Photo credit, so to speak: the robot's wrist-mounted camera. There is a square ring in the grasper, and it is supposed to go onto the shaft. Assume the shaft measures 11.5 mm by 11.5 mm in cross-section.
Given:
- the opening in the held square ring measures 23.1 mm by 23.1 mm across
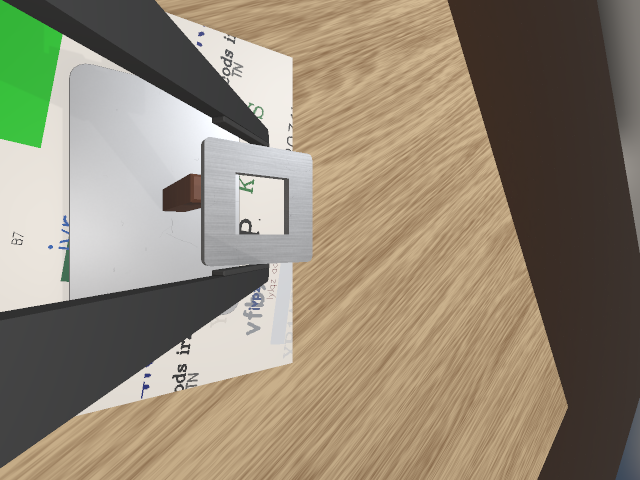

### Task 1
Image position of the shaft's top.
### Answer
(205, 188)
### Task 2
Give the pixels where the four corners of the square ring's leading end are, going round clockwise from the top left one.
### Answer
(200, 138), (306, 156), (306, 261), (200, 265)
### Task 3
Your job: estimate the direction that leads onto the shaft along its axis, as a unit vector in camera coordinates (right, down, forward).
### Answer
[-0.58, 0.00, 0.82]
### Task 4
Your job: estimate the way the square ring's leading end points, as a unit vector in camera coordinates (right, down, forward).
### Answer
[-0.58, 0.00, 0.82]
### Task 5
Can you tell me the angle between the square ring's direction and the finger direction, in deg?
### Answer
53
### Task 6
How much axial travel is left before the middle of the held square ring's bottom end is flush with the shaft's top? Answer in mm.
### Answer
14.4 mm
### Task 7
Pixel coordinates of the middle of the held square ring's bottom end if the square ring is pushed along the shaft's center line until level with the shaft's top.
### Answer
(244, 208)
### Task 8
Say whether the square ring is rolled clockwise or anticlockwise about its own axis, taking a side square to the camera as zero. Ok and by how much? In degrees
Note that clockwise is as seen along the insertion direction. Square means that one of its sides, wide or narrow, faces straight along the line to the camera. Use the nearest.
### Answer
13° clockwise
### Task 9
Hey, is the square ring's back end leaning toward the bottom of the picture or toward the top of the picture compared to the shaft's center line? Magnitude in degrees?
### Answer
0°
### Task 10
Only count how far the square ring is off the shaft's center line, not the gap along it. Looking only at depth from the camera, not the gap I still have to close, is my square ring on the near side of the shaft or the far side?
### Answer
It's on the far side.
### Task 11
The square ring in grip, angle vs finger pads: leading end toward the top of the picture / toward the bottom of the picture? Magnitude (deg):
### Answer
0°
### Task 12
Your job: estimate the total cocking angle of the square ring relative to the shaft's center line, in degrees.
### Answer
0
